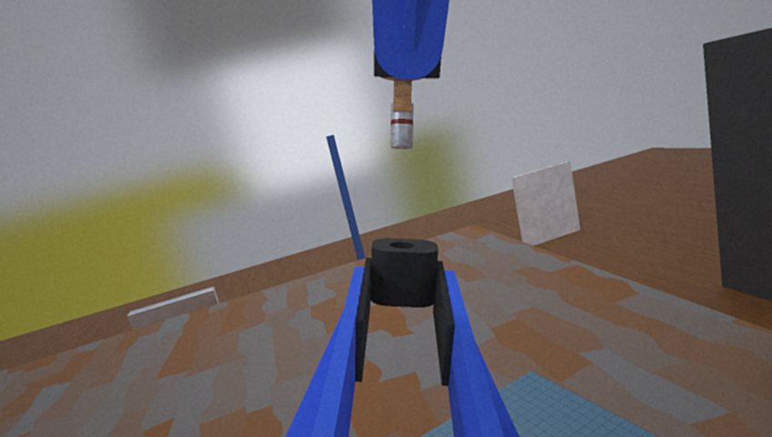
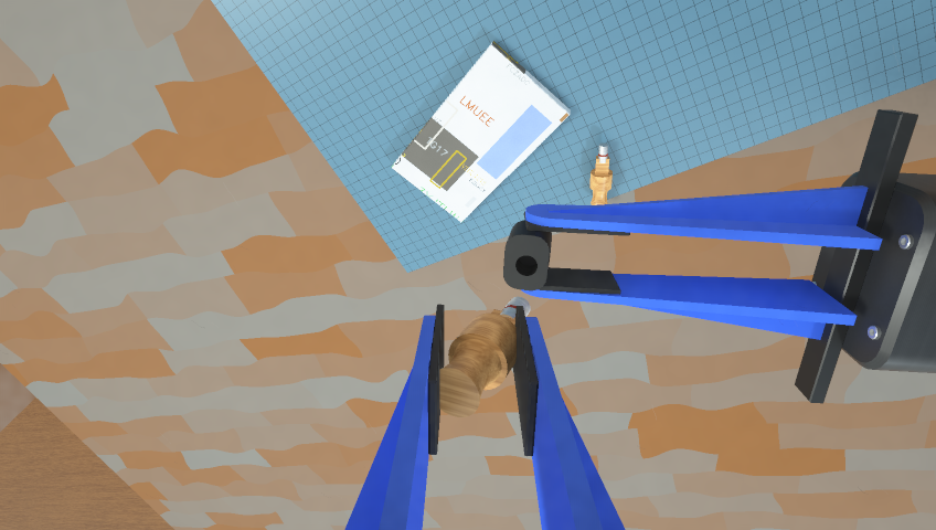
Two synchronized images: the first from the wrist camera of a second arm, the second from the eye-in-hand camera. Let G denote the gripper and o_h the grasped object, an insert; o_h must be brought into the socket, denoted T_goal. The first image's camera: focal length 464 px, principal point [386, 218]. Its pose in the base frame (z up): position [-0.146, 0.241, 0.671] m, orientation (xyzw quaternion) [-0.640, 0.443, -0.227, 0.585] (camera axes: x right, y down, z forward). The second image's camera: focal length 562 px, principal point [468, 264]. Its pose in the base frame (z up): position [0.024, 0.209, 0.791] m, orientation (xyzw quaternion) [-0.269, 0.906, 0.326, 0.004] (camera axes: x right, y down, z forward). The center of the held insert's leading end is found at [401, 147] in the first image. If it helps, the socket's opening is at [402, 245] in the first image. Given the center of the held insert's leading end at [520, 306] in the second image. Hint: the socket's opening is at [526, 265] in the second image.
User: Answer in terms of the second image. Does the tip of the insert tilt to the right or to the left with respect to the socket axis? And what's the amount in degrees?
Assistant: Right, 12°

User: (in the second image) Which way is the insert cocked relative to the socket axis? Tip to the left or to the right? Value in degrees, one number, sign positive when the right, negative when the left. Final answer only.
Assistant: 12

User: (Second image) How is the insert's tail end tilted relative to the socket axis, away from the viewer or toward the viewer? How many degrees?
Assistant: Away, 3°

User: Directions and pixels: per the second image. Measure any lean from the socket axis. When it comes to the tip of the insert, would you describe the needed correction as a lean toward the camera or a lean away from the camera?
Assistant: Away

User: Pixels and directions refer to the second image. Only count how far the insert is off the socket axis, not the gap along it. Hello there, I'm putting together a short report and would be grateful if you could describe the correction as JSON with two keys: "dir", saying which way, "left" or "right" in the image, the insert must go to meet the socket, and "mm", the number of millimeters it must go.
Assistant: {"dir": "left", "mm": 1.2}

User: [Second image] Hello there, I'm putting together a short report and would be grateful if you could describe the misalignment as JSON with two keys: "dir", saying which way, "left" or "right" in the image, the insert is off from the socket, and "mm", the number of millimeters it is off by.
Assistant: {"dir": "right", "mm": 1.2}

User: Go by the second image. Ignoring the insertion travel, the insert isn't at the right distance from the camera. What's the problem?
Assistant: It's too far from the camera.

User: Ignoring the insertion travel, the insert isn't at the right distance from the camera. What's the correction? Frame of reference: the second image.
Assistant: Bring it closer to the camera.
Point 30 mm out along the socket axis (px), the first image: [406, 149]
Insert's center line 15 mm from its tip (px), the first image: [402, 97]
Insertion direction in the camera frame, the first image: [-0.04, 0.98, 0.21]
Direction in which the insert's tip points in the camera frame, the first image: [-0.02, 1.00, 0.00]
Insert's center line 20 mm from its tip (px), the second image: [497, 336]
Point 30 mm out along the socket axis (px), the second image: [517, 300]
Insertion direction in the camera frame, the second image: [0.19, -0.36, 0.92]
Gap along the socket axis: 30.7 mm
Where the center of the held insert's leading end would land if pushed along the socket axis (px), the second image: [528, 270]
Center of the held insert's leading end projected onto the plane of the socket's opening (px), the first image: [397, 245]
